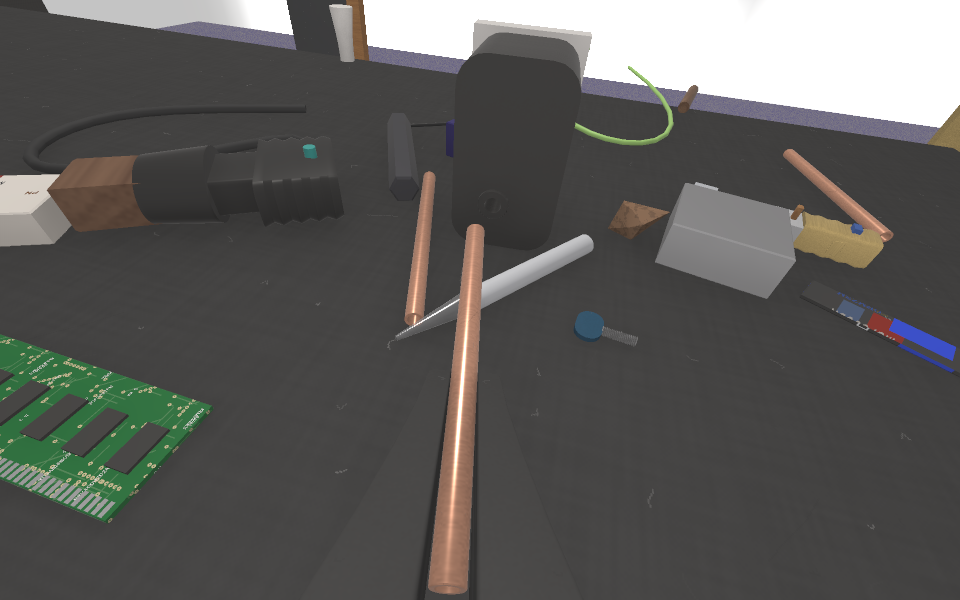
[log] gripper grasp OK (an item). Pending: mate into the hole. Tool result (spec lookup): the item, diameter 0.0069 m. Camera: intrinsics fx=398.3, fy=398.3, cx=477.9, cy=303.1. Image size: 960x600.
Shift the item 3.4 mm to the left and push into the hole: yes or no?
No. That move goes the wrong way. Tilt the item's tail end 8° to the left, pivoting on its tip. Move the item 3.4 mm to the right. Then slide it straight in.
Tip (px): [475, 231]
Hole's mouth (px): [492, 205]
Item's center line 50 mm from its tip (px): [468, 322]
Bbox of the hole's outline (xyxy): [484, 198, 500, 213]
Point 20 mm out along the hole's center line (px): [485, 230]
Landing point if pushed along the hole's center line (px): [485, 203]
